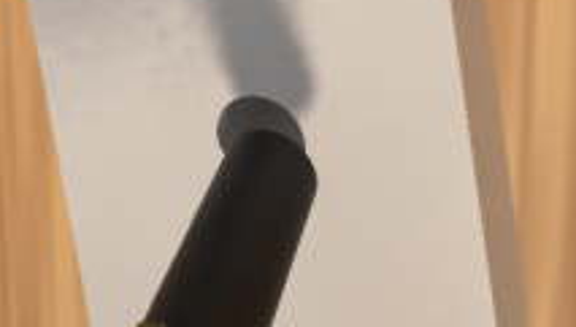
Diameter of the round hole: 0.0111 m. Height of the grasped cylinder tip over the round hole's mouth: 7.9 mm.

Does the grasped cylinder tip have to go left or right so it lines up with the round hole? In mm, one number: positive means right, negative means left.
-2.5

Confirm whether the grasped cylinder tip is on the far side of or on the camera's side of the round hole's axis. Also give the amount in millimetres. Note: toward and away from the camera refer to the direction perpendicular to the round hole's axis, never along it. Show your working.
Tip at (270, 173), round hole at (260, 139)
Gap along the axis ≈ 7.9 mm
Pushed straight in, it lands at (287, 132)
Its miss has a component of 19.1 px towards the camera
Scale that way ≈ 7.12 px/mm
Offset = 19.1 / 7.12 = 2.7 mm
Answer: 2.7 mm to the camera's side

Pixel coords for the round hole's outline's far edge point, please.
(245, 174)

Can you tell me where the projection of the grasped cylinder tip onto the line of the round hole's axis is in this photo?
(241, 180)

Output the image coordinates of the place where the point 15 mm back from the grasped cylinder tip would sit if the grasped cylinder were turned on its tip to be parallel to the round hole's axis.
(230, 268)
